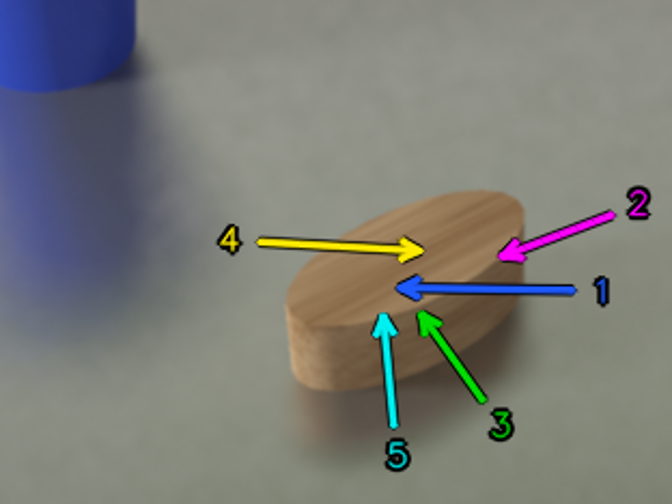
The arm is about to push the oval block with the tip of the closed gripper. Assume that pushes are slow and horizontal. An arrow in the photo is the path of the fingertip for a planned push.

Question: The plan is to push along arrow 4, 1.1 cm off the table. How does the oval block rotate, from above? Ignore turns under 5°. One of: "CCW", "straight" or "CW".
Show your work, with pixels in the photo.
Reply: The push goes from (260, 242) to (419, 250).
In the photo, it goes mostly right.
The center of mass is at (409, 288).
The push's line passes above the center of mass.
Pushing right, above the center of mass, turns it clockwise.
Answer: CW
